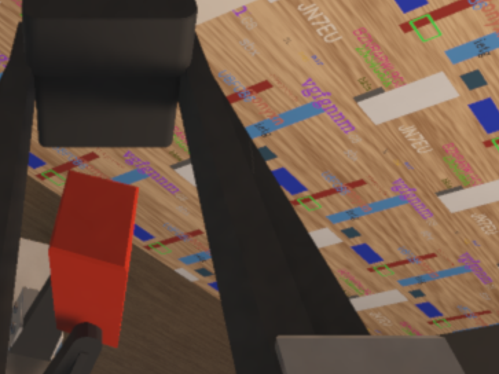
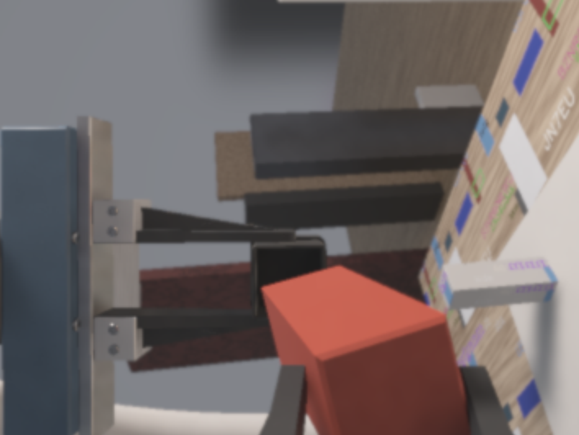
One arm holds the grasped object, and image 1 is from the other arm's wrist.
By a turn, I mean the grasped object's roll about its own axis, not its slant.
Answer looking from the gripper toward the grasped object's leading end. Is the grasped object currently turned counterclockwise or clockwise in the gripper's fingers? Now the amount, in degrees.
Counterclockwise, 14°
